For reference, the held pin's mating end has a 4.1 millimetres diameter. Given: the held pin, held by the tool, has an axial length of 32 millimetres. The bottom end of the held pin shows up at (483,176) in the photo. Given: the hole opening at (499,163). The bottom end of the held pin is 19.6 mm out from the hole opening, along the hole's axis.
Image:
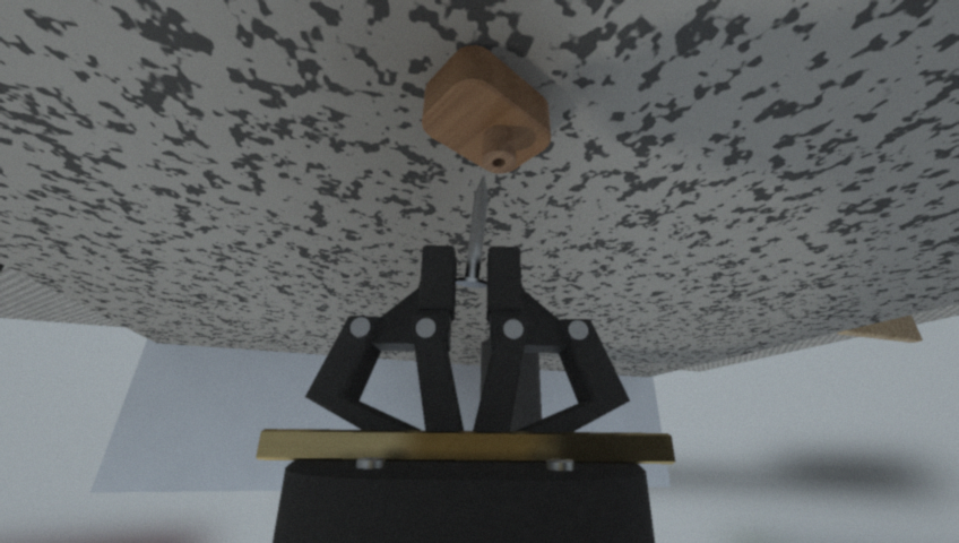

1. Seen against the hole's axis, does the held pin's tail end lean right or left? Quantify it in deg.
left, 5.6°

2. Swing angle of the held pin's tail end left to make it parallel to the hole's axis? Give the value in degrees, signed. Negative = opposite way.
-5.6

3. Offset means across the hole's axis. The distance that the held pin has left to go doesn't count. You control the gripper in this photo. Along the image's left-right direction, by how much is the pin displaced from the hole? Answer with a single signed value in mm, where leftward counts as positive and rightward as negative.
+4.9 mm

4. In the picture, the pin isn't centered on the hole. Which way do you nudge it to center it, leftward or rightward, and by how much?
Rightward, 4.9 mm

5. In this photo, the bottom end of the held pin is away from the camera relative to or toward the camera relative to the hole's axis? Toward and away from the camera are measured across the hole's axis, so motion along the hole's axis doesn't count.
toward

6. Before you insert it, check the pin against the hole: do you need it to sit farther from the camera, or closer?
Farther

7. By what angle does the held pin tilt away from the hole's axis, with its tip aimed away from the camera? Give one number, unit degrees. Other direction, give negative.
-11.3

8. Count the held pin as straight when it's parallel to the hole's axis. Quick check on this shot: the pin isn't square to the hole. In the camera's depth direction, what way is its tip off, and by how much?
Toward the camera, 11.3°
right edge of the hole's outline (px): (505,163)
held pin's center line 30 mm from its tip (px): (472,276)
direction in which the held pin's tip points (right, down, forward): [0.11, -0.97, 0.22]
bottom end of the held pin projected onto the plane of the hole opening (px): (484,124)
